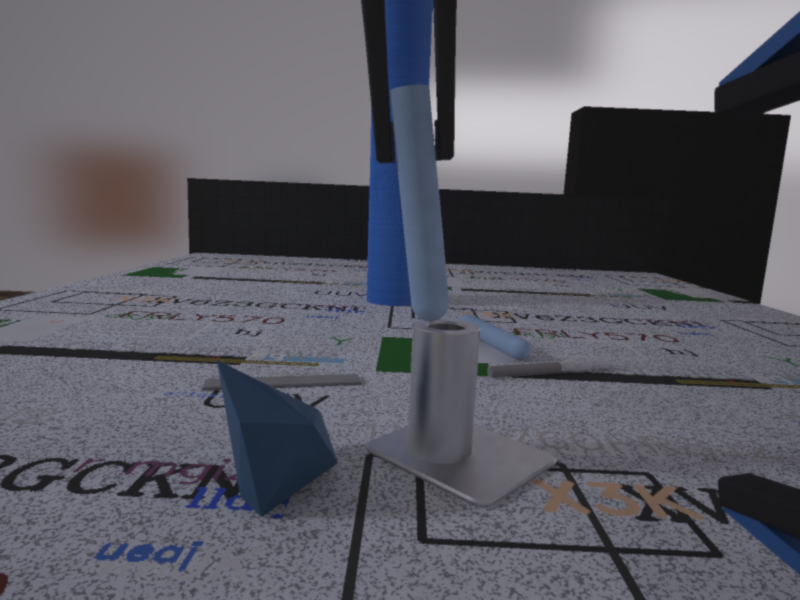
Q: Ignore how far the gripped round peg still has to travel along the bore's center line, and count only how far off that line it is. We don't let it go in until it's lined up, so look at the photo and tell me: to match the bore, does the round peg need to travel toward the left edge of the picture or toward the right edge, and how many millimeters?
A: Toward the right edge, 6.4 mm
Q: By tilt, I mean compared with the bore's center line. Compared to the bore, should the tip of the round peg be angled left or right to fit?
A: Left.
